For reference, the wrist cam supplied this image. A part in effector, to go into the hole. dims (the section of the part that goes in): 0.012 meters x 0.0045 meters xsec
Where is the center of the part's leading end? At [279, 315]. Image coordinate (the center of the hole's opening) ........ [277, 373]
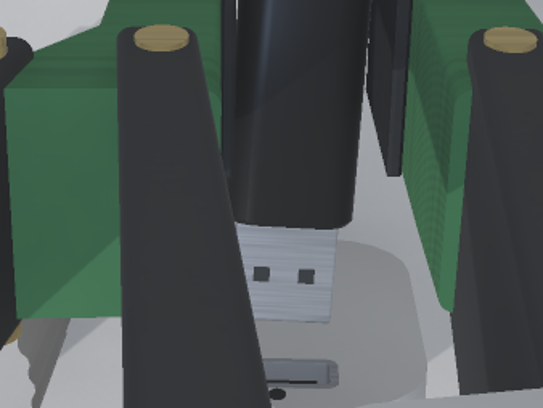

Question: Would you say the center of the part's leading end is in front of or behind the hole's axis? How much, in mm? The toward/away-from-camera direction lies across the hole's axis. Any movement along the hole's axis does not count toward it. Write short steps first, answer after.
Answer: Tip at [279, 315], hole at [277, 373]
Gap along the axis ≈ 6.6 mm
Pushed straight in, it lands at [277, 365]
Its miss has a component of 7.6 px away from the viewer
Scale that way ≈ 4.07 px/mm
Offset = 7.6 / 4.07 = 1.9 mm
So: Behind, 1.9 mm

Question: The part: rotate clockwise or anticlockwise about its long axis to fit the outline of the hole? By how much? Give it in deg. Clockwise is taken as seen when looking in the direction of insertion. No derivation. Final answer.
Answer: Clockwise, 3 degrees

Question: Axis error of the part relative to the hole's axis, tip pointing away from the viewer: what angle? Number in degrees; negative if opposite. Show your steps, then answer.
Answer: If it were straight, the part would be seen about 64° from end-on
It's seen about 70° from end-on
Its tail end leans 70 - 64 = 6° away from the viewer, so its tip points toward the viewer
So: -6

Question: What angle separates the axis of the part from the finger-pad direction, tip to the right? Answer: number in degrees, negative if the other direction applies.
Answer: -4

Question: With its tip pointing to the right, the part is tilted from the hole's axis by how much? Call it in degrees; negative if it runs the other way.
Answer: -3
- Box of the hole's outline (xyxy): [223, 361, 330, 384]
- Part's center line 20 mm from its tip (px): [292, 152]
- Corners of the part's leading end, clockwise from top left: [228, 306], [327, 311], [330, 324], [229, 319]
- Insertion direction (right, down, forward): [-0.04, 0.98, 0.22]
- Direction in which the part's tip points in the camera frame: [-0.08, 0.99, 0.11]
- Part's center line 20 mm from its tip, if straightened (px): [283, 156]
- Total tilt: 7 degrees
